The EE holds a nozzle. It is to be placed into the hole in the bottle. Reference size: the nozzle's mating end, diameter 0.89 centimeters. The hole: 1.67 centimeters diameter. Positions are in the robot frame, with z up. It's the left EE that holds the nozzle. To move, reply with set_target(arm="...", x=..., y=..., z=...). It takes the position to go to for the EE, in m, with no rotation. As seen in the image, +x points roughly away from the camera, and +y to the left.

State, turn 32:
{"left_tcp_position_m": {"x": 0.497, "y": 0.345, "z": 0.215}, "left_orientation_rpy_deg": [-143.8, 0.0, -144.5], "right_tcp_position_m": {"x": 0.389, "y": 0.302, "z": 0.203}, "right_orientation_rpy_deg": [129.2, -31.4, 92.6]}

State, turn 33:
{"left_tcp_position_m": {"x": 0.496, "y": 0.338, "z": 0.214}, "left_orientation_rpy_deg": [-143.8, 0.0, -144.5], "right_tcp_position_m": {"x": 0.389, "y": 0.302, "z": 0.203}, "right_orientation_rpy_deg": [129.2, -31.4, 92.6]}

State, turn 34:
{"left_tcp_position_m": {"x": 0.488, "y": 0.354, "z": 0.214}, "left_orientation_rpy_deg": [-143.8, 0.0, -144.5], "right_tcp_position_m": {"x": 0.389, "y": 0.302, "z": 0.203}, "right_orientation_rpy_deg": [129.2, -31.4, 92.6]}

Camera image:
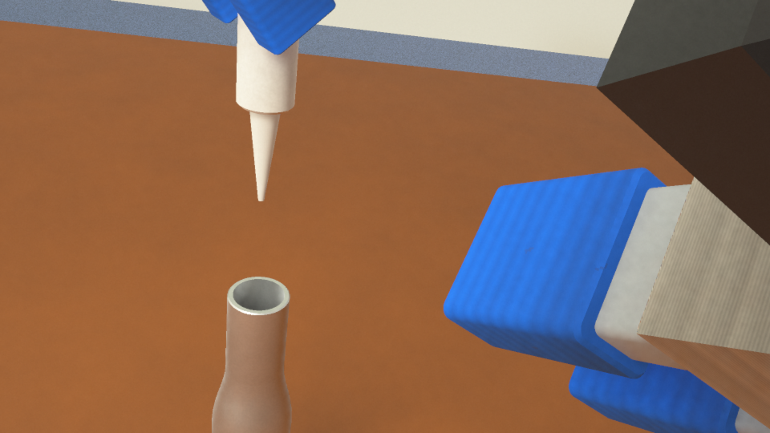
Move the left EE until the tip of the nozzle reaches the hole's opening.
set_target(arm="left", x=0.489, y=0.353, z=0.178)
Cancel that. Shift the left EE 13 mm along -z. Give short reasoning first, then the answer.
Now at {"x": 0.488, "y": 0.354, "z": 0.214}
Move by {"x": 0.000, "y": 0.000, "z": -0.013}
x: 0.488 + 0.000 = 0.488
y: 0.354 + 0.000 = 0.354
z: 0.214 - 0.013 = 0.201
Answer: set_target(arm="left", x=0.488, y=0.354, z=0.201)
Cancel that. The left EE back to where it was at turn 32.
set_target(arm="left", x=0.497, y=0.345, z=0.215)
